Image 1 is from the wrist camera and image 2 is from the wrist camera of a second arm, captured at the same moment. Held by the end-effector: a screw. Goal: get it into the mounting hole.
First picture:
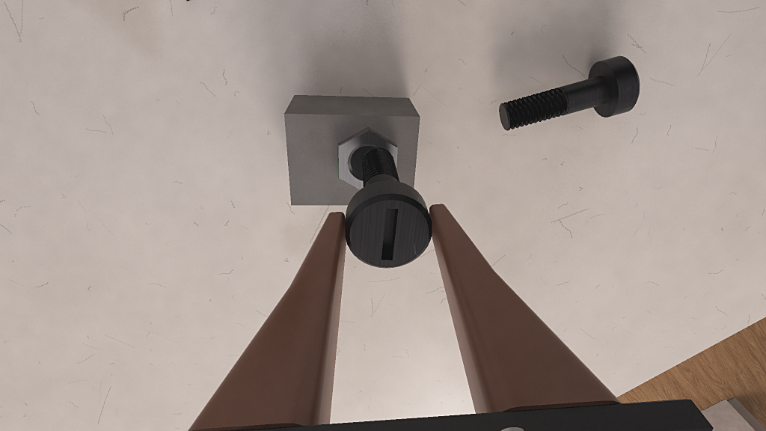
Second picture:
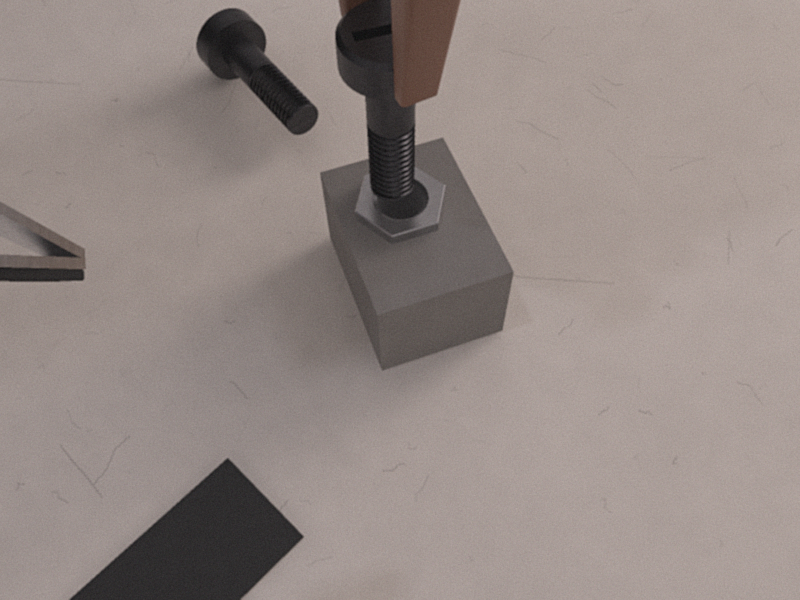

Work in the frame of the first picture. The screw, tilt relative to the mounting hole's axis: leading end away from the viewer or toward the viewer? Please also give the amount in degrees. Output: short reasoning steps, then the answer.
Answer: If it were straight, the screw would be seen about 22° from end-on
It's seen about 22° from end-on
Its rear end leans 22 - 22 = 0°
=> 0°
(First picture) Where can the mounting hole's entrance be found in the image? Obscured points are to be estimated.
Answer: [367, 163]
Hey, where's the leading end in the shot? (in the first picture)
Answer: [377, 162]
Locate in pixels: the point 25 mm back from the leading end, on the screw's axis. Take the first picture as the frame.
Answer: [381, 183]
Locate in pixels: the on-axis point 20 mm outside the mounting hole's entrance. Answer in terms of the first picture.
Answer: [369, 179]
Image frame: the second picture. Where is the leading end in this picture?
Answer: [392, 185]
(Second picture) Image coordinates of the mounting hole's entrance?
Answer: [400, 197]
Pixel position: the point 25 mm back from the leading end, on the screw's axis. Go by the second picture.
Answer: [391, 135]
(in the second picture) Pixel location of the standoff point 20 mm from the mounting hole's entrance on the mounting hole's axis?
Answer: [399, 159]
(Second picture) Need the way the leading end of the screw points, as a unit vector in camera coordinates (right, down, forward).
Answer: [0.00, 0.52, 0.85]
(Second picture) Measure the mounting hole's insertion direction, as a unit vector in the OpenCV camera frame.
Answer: [0.02, 0.52, 0.85]
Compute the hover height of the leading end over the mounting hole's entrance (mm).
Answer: 1.9
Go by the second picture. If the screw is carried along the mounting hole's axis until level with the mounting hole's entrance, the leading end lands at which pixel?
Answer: [392, 188]
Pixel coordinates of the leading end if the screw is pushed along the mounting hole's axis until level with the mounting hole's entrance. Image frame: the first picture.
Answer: [377, 160]
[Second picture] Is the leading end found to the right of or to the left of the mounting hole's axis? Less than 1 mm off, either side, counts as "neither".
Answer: left
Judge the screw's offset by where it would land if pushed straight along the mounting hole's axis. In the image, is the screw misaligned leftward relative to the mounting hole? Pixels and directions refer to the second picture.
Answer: Yes
